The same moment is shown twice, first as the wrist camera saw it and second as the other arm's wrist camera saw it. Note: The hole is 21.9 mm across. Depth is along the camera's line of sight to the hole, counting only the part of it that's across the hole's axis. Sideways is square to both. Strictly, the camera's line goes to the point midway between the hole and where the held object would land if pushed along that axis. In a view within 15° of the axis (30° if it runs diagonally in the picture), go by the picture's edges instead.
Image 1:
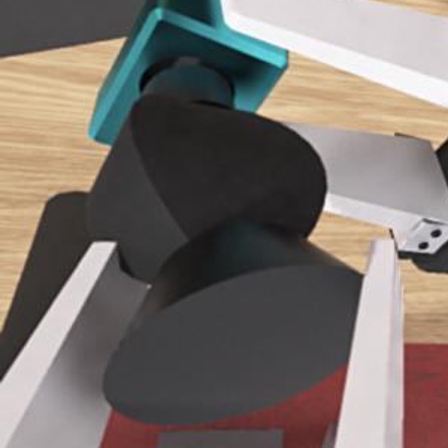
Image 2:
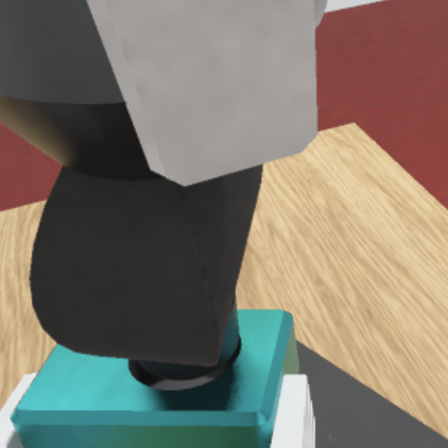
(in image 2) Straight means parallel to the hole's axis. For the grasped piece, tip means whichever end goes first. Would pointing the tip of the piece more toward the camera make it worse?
No
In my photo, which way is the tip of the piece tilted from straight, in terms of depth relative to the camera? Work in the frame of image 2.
Away from the camera
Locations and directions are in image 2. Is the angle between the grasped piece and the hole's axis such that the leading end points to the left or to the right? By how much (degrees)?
left, 2°
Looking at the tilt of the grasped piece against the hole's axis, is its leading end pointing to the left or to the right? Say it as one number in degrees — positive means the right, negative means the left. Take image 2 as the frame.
-2
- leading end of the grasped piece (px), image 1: (186, 96)
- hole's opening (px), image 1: (188, 91)
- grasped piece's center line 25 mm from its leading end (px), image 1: (206, 170)
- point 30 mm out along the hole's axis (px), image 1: (174, 185)
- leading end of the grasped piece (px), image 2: (186, 339)
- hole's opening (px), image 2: (185, 350)
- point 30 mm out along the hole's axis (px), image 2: (152, 218)
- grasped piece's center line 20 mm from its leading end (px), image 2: (173, 269)
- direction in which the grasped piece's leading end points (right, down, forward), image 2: [-0.09, 0.67, 0.74]
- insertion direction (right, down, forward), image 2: [0.03, 0.82, 0.57]
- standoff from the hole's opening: 3 mm
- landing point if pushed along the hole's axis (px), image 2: (189, 349)
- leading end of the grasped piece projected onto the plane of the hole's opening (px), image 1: (187, 88)
